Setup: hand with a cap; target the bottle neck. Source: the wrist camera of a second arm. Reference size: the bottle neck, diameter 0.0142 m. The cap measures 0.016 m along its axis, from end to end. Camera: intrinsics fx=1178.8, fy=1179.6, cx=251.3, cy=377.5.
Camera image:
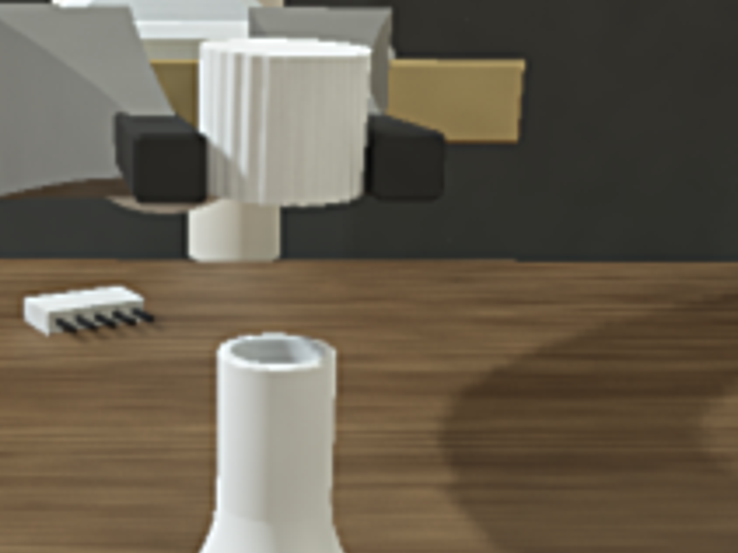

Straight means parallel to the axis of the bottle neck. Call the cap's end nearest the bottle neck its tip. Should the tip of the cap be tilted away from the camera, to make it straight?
No
